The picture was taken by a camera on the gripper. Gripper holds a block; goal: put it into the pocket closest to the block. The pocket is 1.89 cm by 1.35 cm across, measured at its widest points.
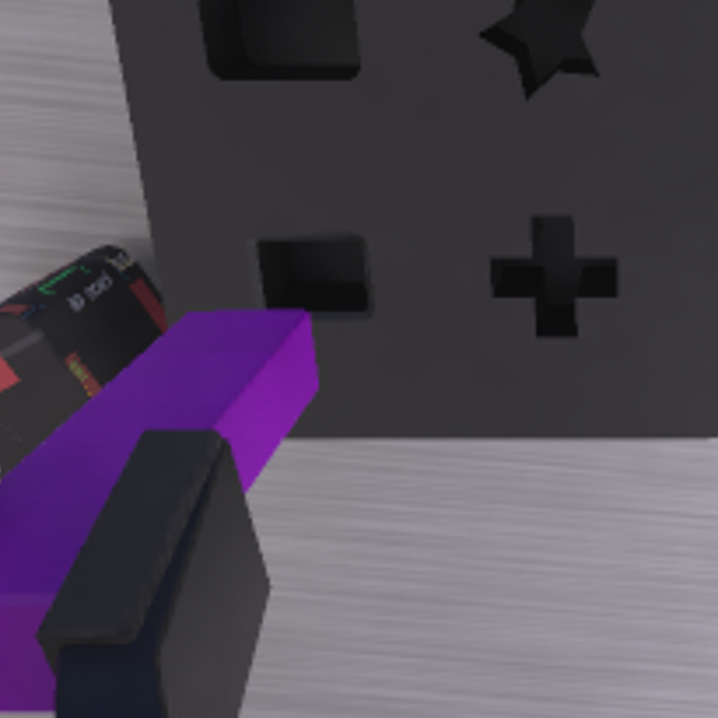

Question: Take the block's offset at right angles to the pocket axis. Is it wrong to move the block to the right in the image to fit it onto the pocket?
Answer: Yes
